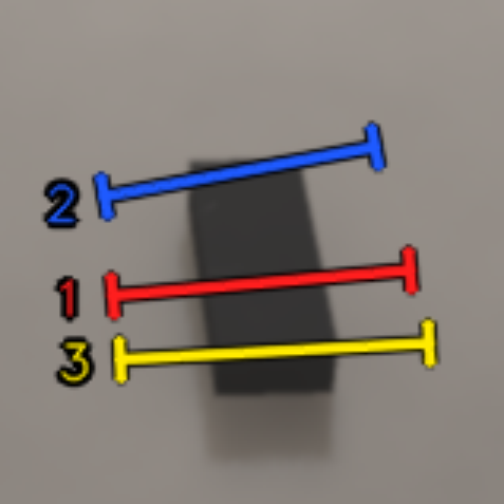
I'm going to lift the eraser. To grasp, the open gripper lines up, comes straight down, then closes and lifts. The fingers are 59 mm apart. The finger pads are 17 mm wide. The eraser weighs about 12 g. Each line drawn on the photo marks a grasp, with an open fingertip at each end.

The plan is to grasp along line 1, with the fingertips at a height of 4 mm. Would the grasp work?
Yes.
